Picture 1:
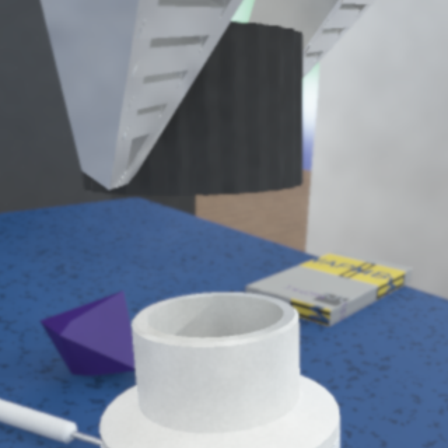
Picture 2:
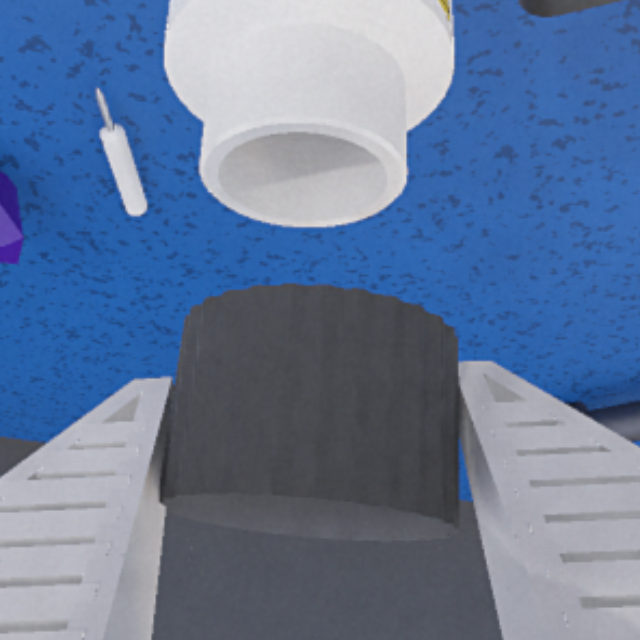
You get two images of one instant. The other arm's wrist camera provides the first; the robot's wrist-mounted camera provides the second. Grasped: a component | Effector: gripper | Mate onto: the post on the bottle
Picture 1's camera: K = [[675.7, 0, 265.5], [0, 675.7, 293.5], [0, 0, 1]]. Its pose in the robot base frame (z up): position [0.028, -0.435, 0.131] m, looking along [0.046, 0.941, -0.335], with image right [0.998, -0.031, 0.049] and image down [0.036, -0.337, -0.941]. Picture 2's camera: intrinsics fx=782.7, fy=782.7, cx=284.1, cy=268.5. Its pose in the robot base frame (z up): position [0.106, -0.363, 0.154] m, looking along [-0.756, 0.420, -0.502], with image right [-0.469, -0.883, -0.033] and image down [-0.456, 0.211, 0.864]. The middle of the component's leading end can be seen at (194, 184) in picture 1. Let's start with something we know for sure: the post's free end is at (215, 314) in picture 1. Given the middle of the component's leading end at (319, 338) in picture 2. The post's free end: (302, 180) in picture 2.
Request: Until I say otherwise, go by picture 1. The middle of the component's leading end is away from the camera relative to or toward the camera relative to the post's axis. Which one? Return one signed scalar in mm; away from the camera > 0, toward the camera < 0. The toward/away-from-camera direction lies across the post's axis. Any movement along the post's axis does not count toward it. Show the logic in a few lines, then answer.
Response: Picture 1: leading end at (194, 184), post at (215, 314)
Picture 2: leading end at (319, 338), post at (302, 180)
Let g be the gap along the axis, d the offset away from picture 1's camera, and s the offset to the right in picture 1
s ≈ -2.4 mm
In picture 1 it looks 22.0 mm out along the axis: 0.95 g + 0.31 d = 22.0
In picture 2 it looks 3.3 mm across the axis (right is positive): -0.85 d - 0.53 s = 3.3
Solving: g = 23.9 mm, d = -2.4 mm
So: -2.4
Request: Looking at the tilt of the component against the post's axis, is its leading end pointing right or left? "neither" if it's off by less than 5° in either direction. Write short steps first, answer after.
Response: Leading end at (194, 184)
10 mm back along its center line: (192, 123)
If it were straight, that would be at (191, 123)
The difference has a component of 1.3 px right
At about 6.12 px/mm, that's 1.3 / 6.12 = 0.2 mm
Its tail end leans asin(0.2 / 10) = 1° that way, so its leading end points left
So: neither
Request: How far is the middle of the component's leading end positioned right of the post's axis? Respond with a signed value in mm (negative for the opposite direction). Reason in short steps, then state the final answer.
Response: Leading end at (194, 184), post at (215, 314)
Gap along the axis ≈ 23.9 mm
Pushed straight on, it lands at (202, 319)
Its miss has a component of 13.6 px left
Scale that way ≈ 5.58 px/mm
Offset = 13.6 / 5.58 = 2.4 mm
So: -2.4
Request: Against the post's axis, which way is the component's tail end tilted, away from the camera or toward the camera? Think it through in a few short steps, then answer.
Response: If it were straight, the component would be seen about 83° from end-on
It's seen about 85° from end-on
Its tail end leans 85 - 83 = 2° away from the camera, so its leading end points toward the camera
So: away
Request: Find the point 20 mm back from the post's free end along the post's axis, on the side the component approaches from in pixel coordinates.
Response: (210, 204)
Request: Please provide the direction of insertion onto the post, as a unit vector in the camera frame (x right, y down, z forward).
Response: [0.03, 0.96, 0.28]
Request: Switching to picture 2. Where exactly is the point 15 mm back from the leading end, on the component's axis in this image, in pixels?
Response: (311, 450)
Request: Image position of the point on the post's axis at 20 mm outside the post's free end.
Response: (296, 308)
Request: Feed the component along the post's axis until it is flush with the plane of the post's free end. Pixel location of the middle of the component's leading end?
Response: (324, 184)
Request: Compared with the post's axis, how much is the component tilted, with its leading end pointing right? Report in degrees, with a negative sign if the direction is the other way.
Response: 2
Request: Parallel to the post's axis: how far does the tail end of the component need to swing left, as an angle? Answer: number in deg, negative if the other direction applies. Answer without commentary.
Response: -2
